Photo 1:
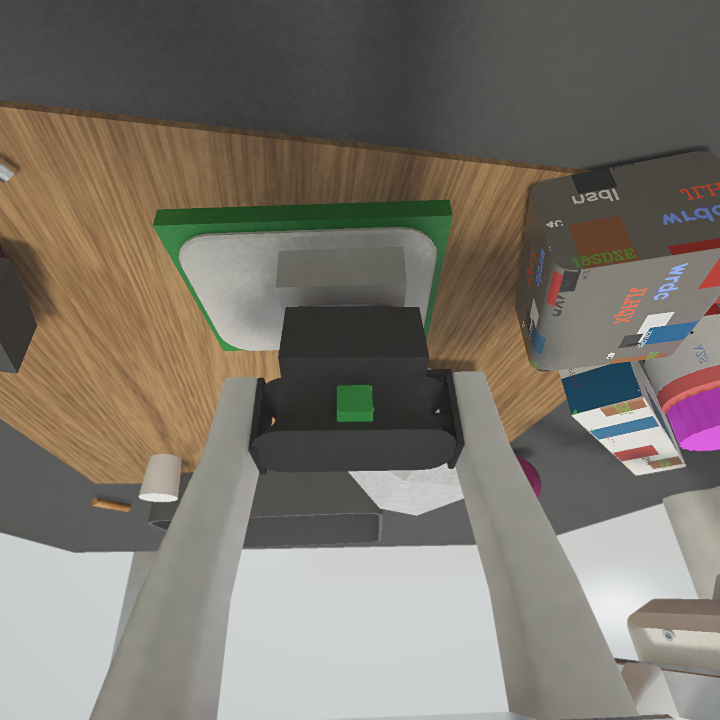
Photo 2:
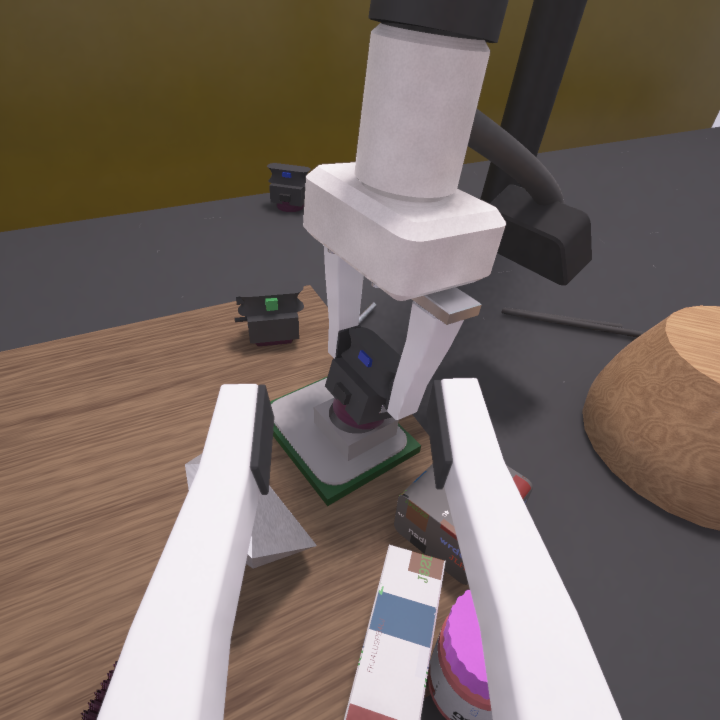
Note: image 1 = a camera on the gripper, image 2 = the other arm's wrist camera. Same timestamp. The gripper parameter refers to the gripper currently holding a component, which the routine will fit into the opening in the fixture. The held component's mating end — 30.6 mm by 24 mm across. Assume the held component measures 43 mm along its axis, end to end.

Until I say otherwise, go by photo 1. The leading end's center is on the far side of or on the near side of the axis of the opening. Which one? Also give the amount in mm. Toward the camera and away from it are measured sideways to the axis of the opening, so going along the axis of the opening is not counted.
0.1 mm to the near side
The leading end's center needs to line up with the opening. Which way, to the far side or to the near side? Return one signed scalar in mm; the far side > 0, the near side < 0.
0.1
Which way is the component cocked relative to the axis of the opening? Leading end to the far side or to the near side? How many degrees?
16° to the far side
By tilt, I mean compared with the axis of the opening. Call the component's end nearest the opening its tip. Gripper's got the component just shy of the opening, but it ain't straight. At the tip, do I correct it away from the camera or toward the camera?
Toward
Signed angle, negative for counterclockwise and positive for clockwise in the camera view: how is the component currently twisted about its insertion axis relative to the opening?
3°
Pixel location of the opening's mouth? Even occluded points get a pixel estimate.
(344, 322)
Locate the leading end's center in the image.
(352, 328)
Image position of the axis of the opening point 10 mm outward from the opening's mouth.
(345, 351)
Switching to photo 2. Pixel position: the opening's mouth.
(355, 413)
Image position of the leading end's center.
(358, 412)
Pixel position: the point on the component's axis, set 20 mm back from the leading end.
(368, 384)
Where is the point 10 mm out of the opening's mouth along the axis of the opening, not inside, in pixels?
(356, 400)
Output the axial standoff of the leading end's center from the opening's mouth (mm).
2.4
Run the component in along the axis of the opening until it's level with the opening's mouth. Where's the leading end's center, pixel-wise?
(358, 415)
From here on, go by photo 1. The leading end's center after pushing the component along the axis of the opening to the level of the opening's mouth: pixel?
(351, 322)
